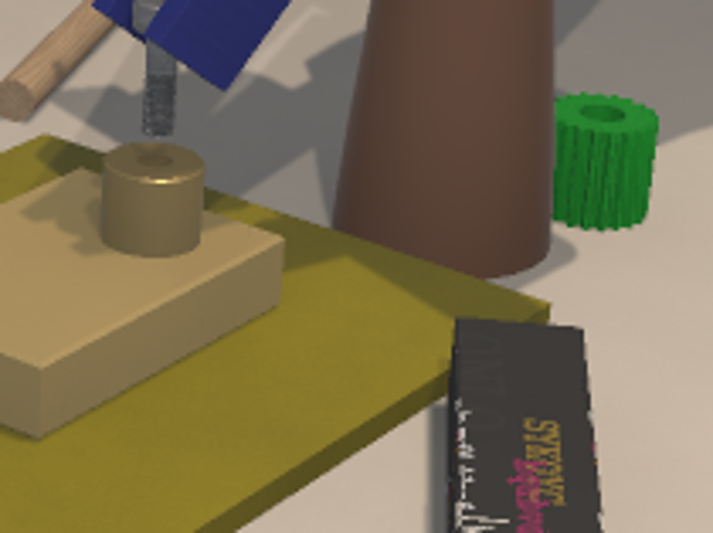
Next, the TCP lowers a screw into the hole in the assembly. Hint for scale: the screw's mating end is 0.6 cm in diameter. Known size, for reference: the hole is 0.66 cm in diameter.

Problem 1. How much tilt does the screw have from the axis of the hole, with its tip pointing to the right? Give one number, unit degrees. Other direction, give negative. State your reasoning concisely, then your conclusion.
Tip at (157, 132)
10 mm back along its center line: (160, 80)
If it were straight, that would be at (160, 80)
The difference has a component of 0.0 px to the left
At about 5.56 px/mm, that's 0.0 / 5.56 = 0.0 mm
Its tail end leans asin(0.0 / 10) = 0° that way
=> 0

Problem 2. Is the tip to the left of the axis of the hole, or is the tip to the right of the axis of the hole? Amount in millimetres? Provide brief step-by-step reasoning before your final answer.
Tip at (157, 132), hole at (154, 160)
Gap along the axis ≈ 5.5 mm
Pushed straight in, it lands at (155, 160)
Its miss has a component of 1.2 px to the right
Scale that way ≈ 5.5 px/mm
Offset = 1.2 / 5.5 = 0.2 mm
=> right, 0.2 mm

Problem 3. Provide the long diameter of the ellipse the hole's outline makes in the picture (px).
36 px

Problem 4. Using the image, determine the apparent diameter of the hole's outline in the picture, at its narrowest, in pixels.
14 px

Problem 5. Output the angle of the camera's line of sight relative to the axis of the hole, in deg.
68°

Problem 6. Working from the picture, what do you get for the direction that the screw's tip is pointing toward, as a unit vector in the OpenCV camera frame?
[-0.06, 0.92, 0.38]
